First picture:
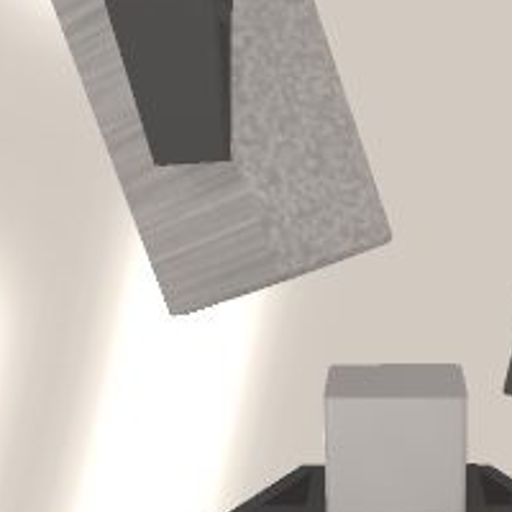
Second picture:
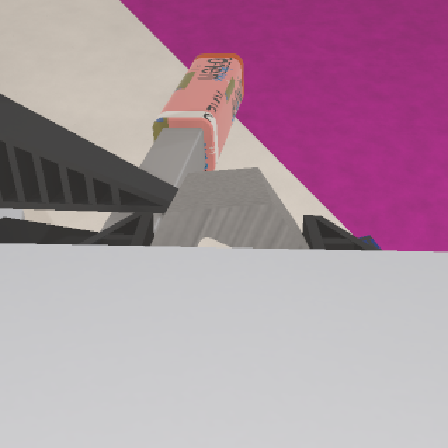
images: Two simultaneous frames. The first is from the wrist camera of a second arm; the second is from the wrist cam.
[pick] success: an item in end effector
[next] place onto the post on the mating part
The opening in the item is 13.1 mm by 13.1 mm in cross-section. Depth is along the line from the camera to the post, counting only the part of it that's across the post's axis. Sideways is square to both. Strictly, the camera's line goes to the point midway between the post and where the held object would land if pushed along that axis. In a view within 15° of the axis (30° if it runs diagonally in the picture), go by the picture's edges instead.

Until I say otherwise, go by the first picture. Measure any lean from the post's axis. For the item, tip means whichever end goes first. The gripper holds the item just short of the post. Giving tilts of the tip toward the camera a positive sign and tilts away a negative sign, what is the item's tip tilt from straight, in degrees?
+10.2°
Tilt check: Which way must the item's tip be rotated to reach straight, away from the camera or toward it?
The tip must be rotated 10.2° away from the camera.
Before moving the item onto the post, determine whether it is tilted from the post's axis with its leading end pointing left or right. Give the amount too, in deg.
Right, 18.4 degrees
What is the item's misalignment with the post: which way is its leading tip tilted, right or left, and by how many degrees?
Right, 18.4 degrees
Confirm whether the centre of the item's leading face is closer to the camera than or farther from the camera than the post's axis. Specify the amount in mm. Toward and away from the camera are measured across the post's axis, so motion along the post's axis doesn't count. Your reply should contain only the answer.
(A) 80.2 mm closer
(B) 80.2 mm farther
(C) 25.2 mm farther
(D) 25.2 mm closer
C
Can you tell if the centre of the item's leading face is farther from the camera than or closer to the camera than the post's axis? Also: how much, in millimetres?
Farther, 25.2 mm
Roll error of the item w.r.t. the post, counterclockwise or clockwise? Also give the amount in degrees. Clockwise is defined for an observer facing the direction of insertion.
Clockwise, 26.5 degrees
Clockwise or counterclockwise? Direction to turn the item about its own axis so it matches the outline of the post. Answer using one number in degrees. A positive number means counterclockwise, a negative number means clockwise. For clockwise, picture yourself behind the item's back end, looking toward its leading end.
26.5
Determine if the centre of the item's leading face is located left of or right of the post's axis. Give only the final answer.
Left
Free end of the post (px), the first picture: [395, 380]
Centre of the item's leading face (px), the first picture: [285, 278]
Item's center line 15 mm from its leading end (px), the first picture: [237, 142]
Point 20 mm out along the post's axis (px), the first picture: [394, 153]
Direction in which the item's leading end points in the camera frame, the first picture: [0.33, 0.92, 0.20]
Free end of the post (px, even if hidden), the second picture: [126, 260]
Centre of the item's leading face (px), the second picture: [228, 229]
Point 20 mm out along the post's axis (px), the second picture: [99, 313]
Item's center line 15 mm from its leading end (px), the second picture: [227, 244]
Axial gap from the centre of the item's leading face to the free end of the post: 5.1 mm
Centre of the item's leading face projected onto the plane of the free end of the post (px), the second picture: [231, 217]
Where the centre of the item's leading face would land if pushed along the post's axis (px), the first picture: [287, 325]
